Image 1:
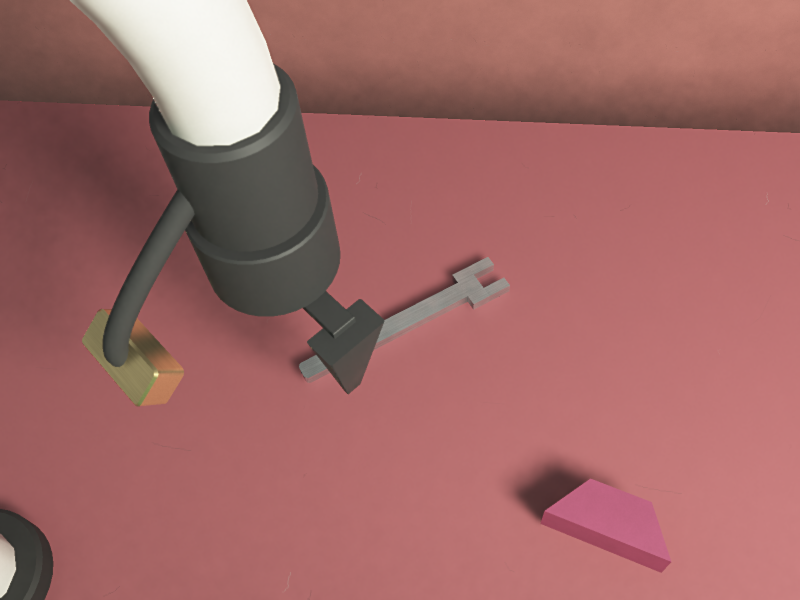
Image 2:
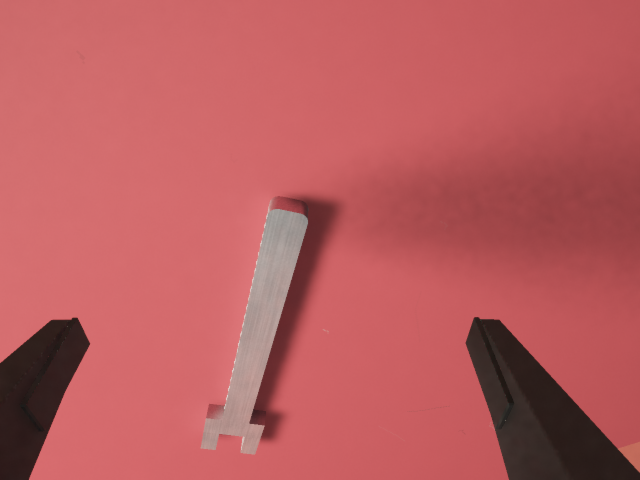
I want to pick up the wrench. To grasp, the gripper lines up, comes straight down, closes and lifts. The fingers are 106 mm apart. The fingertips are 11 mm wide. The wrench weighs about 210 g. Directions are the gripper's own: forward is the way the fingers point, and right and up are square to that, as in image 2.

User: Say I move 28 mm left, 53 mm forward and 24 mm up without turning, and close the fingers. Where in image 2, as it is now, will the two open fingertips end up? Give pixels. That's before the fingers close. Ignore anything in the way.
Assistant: (45, 162) and (358, 164)

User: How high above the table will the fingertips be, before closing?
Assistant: 4 mm

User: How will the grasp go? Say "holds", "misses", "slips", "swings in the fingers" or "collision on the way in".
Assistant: misses

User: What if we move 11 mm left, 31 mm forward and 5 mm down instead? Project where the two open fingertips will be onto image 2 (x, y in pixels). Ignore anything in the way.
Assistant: (98, 268) and (409, 269)

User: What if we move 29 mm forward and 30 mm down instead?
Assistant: (144, 323) and (429, 323)

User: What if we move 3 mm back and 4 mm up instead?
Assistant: (74, 330) and (475, 329)

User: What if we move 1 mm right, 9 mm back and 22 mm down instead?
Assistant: (101, 407) and (466, 405)

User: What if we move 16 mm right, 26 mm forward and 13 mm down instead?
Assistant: (177, 297) and (486, 297)

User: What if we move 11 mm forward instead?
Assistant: (100, 302) and (458, 302)

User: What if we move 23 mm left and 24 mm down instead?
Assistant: (34, 382) and (377, 381)
